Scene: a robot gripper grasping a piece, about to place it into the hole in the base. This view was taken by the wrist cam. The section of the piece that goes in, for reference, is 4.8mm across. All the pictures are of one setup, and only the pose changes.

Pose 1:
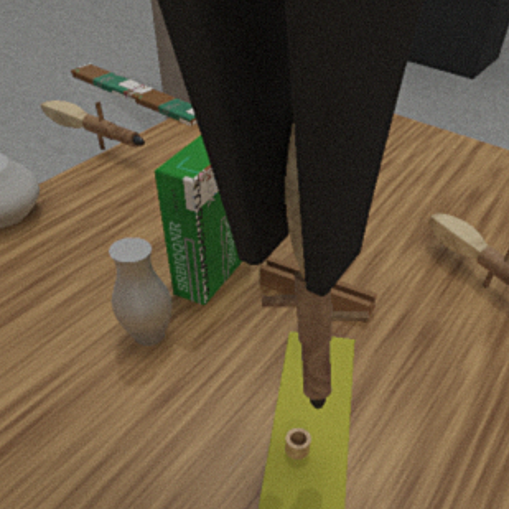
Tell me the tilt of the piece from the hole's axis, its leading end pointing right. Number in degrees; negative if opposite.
9
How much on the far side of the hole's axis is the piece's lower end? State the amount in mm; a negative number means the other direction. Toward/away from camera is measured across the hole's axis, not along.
-2
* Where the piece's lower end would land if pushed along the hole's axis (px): (311, 446)

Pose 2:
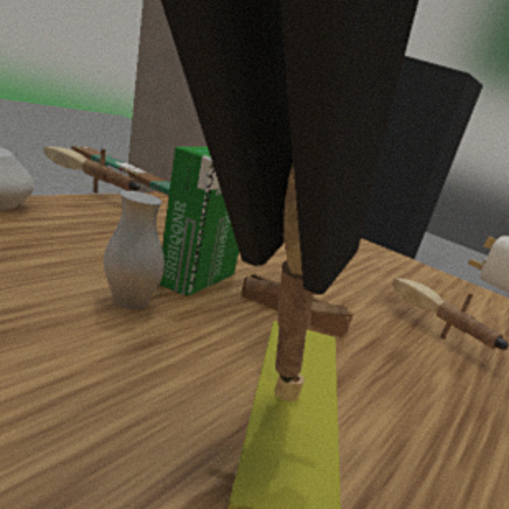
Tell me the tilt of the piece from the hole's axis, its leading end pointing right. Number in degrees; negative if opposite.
7
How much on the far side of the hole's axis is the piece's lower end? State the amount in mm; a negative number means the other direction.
-4
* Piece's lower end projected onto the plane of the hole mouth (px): (286, 381)

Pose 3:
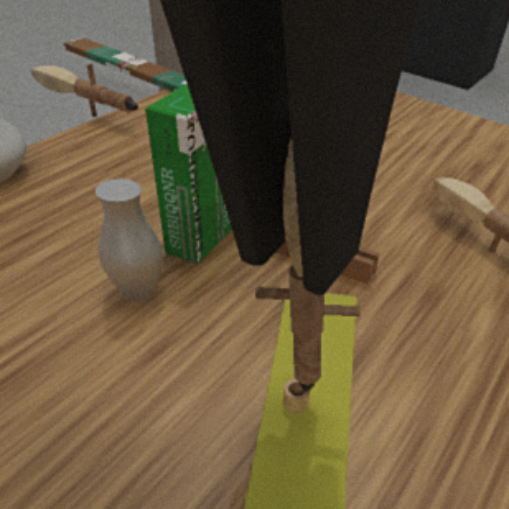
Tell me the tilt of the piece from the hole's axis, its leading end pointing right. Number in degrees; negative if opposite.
6
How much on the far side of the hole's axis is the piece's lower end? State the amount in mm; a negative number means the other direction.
1
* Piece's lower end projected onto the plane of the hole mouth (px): (307, 388)
